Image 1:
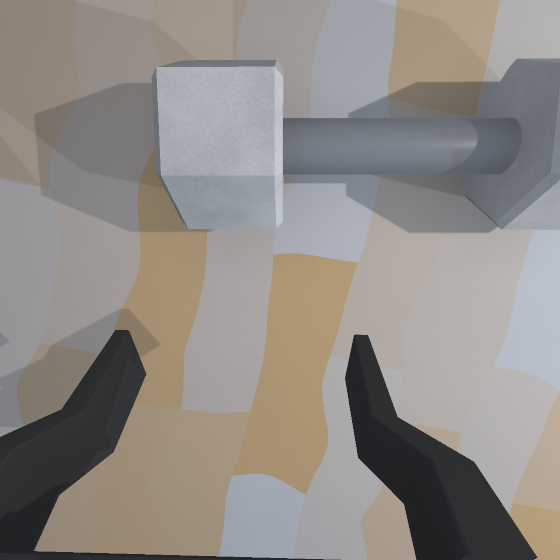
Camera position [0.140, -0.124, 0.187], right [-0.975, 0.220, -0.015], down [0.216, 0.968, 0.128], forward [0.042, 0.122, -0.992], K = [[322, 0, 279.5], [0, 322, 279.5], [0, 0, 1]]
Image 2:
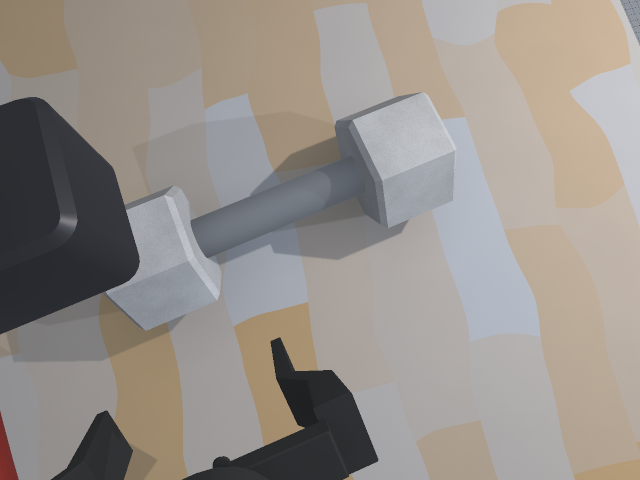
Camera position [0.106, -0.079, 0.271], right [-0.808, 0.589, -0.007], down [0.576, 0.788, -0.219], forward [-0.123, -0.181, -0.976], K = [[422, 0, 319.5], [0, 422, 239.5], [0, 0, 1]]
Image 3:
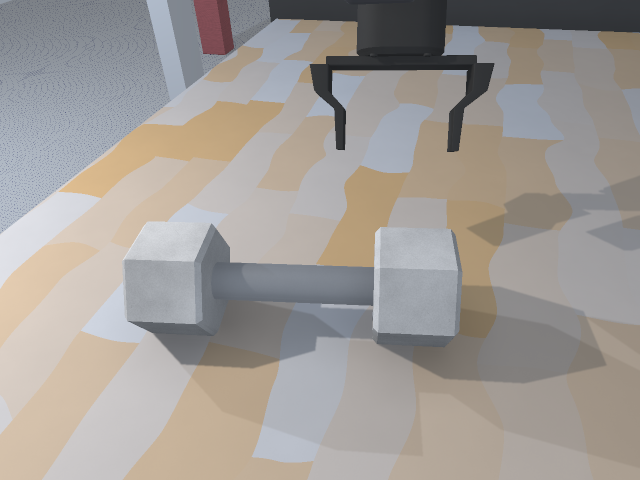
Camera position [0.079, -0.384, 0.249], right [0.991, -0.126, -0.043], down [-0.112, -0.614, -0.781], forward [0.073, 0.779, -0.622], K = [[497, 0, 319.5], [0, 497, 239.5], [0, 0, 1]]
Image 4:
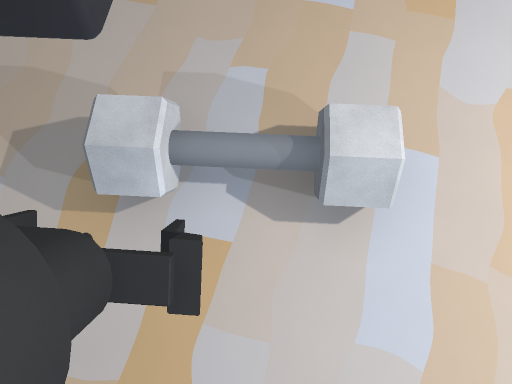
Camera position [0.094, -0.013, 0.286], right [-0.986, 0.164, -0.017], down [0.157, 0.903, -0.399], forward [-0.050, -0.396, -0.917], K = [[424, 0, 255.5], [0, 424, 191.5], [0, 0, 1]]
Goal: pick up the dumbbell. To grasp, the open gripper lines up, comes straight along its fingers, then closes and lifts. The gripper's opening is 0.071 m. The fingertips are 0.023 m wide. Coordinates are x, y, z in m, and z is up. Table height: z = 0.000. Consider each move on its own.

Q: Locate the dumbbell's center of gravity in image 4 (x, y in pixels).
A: [245, 150]

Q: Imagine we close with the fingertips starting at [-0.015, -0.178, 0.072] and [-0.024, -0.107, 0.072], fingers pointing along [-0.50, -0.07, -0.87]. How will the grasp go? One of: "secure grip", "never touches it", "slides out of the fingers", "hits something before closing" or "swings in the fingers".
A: never touches it

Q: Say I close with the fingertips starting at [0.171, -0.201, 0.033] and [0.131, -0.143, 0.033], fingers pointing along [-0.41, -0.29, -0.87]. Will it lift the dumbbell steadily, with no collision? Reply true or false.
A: false
